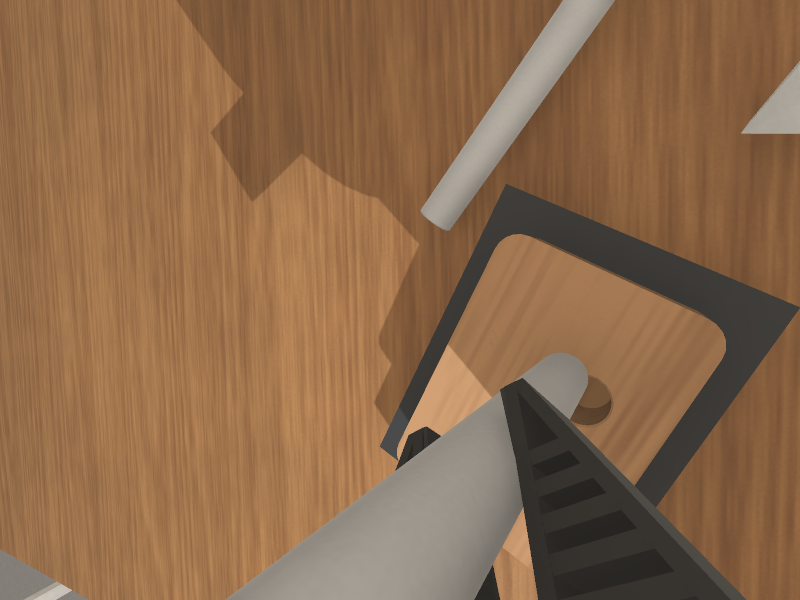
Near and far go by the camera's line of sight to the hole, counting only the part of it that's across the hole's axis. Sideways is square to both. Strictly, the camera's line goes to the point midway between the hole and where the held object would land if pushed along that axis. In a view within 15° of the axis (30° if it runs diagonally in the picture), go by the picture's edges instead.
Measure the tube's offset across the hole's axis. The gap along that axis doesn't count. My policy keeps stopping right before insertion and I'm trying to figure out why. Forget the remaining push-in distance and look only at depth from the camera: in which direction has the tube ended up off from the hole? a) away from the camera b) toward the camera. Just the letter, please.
b
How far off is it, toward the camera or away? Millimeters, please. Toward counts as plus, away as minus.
+3.8 mm
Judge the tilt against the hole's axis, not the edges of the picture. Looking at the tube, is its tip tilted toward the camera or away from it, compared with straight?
away
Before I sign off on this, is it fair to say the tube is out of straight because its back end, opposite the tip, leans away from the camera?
No
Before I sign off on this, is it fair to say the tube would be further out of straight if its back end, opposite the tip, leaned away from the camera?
No
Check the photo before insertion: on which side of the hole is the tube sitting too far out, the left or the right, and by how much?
The left, 6.6 mm
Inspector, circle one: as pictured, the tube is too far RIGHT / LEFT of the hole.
Left
